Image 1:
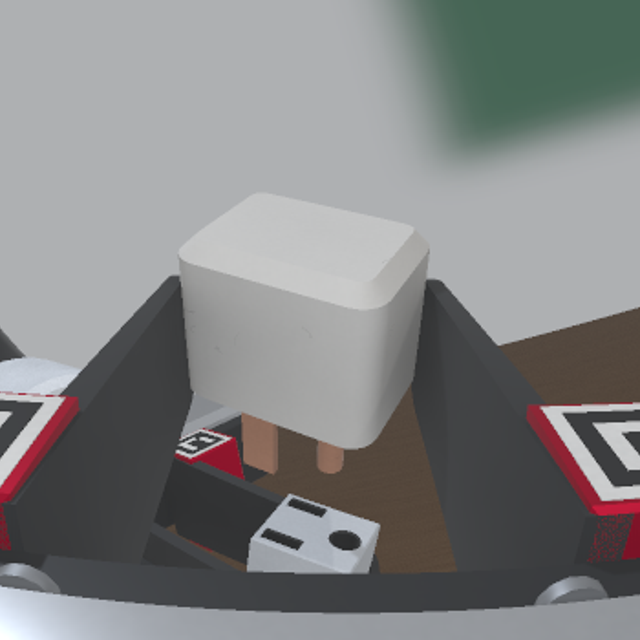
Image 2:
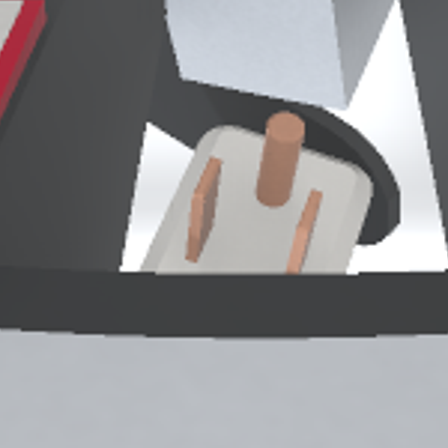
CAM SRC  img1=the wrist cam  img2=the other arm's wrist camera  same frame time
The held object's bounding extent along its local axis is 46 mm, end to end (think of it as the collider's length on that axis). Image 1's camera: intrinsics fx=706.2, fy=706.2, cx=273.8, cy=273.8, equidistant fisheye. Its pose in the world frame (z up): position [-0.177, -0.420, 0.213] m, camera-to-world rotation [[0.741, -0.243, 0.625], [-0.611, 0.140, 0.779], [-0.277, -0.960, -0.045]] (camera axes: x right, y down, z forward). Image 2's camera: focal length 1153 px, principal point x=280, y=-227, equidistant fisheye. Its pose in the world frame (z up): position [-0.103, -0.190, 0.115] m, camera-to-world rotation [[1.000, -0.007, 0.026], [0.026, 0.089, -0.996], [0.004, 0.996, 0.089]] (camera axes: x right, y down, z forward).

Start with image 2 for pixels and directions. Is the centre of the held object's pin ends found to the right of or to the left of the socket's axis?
left
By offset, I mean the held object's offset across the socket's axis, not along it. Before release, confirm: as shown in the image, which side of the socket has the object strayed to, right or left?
Left
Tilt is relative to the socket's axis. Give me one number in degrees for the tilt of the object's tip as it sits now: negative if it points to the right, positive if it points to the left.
-13°
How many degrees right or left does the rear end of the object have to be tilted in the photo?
13° right.
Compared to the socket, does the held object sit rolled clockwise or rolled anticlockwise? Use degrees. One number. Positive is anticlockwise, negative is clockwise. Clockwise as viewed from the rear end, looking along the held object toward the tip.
-3
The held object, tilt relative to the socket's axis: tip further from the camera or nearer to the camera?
nearer
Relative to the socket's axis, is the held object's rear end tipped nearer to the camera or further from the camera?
further
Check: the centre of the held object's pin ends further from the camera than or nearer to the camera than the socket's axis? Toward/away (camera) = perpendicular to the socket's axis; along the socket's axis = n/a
nearer
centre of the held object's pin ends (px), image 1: x=301, y=455
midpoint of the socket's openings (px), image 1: x=318, y=530
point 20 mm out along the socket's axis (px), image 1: x=333, y=448
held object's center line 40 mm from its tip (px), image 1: x=305, y=268
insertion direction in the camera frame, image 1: [-0.11, 0.95, 0.30]
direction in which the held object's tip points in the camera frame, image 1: [0.01, 0.87, 0.50]
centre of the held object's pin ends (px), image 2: x=272, y=160
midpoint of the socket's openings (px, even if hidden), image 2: x=297, y=29
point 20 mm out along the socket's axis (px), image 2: x=315, y=145
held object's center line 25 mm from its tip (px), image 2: x=252, y=262
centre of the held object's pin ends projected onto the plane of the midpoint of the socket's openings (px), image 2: x=250, y=53
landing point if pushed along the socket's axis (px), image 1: x=289, y=532
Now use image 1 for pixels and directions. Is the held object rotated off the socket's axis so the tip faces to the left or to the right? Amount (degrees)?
right, 5°
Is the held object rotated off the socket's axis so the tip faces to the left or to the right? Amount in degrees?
right, 5°
